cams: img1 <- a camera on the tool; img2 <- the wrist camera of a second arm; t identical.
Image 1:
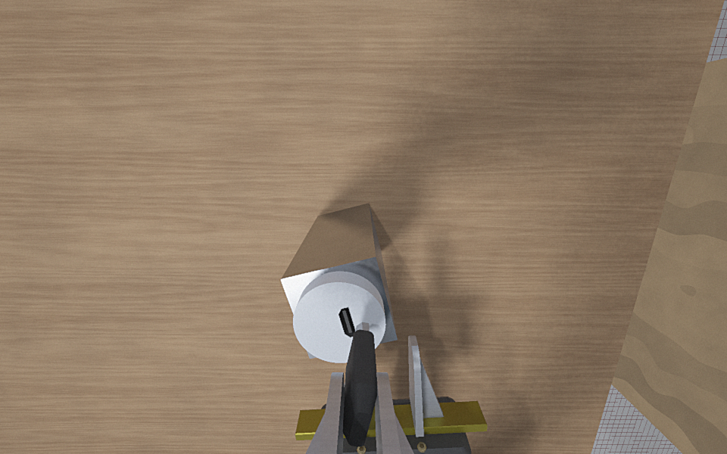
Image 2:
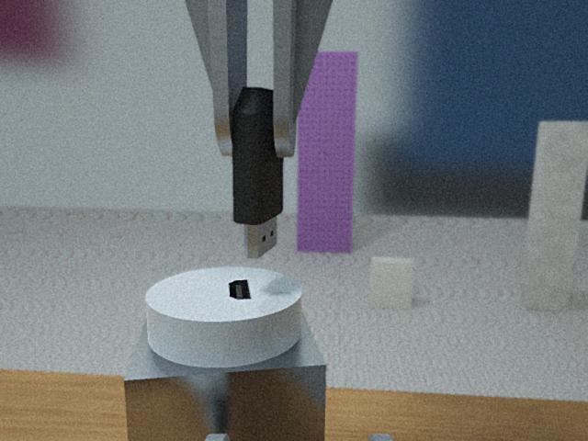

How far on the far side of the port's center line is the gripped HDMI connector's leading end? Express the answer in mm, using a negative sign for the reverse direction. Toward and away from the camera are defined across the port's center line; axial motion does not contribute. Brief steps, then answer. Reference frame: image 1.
Image 1: tip at [359, 336], port at [347, 322]
Image 2: tip at [259, 251], port at [239, 289]
Let g be the gap along the axis, d the offset away from image 1's camera, and s the offset to the right in image 1
s ≈ 5.4 mm
In image 1 it looks 4.9 mm out along the axis: 0.55 g + 0.83 d - 0.03 s = 4.9
In image 2 it looks 9.4 mm out along the axis: 0.94 g - 0.33 d - 0.09 s = 9.4
Solving: g = 10.3 mm, d = -0.7 mm
=> -0.7

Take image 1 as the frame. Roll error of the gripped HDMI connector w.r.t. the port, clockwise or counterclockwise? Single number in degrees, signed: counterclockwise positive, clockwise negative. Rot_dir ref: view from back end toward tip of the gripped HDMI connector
-26
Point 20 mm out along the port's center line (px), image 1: [344, 354]
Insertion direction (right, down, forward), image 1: [0.00, -0.29, 0.96]
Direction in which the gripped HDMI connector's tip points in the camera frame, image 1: [0.00, -0.29, 0.96]
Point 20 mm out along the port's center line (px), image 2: [237, 214]
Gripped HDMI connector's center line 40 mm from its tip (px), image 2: [259, 90]
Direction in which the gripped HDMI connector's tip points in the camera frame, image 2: [-0.01, 0.98, 0.20]
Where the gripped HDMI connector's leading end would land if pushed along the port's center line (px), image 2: [259, 289]
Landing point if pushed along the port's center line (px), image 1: [359, 322]
